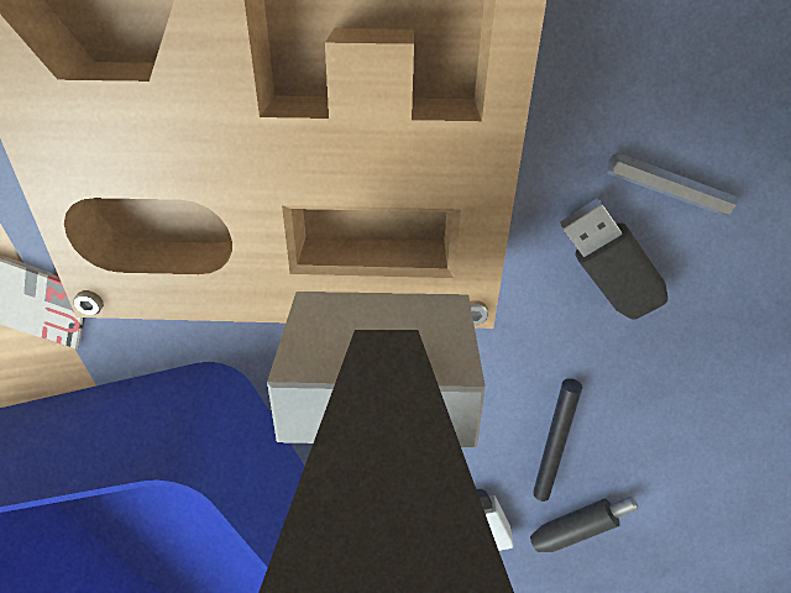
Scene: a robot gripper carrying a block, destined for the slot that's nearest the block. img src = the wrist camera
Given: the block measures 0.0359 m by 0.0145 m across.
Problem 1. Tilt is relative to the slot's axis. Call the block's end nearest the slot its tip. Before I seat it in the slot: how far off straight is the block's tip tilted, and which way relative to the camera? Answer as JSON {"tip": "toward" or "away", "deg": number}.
{"tip": "away", "deg": 3}

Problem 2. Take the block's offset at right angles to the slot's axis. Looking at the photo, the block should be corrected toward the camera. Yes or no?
Yes

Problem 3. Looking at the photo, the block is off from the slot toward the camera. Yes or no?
No

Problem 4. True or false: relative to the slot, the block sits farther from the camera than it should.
True

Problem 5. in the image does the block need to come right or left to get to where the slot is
left

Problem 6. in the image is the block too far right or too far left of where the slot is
too far right

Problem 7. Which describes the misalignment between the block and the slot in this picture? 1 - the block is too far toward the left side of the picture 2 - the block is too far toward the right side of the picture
2
